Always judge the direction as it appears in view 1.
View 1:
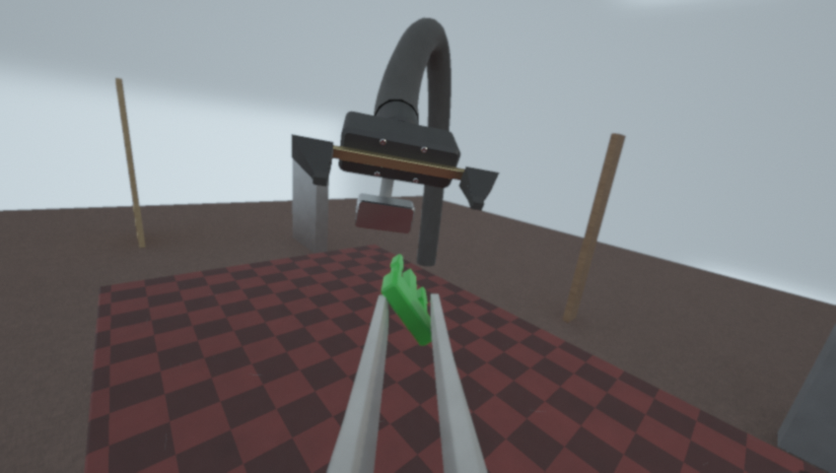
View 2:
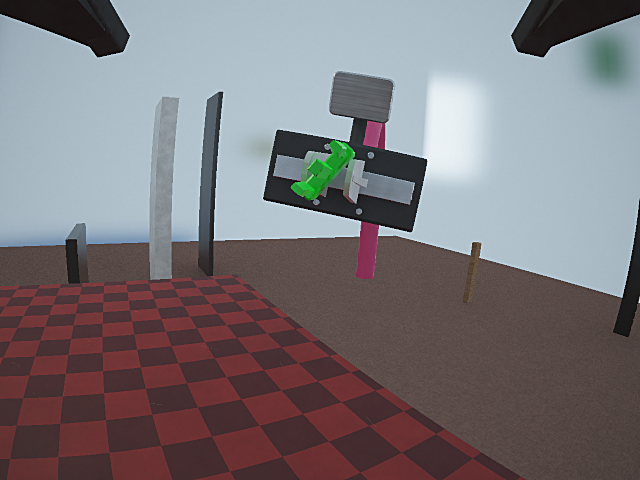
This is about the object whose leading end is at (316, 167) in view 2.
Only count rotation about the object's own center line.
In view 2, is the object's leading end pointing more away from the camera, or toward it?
toward

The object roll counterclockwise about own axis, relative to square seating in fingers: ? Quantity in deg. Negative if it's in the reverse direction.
31
